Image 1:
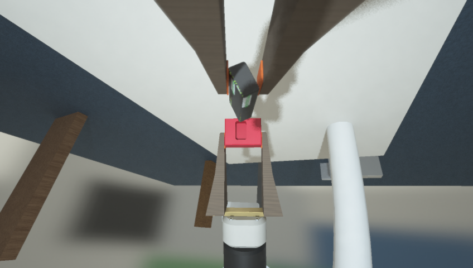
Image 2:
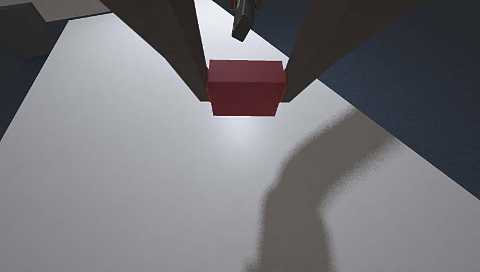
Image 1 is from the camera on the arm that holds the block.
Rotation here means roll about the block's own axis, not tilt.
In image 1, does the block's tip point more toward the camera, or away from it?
away
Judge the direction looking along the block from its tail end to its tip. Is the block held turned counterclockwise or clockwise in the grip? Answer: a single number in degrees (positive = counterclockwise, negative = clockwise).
25.4
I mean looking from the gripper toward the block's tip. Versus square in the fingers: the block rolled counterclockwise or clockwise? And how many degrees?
counterclockwise, 25.4 deg
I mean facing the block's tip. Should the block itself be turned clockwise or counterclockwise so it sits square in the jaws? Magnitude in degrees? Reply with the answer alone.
counterclockwise, 25.4 deg
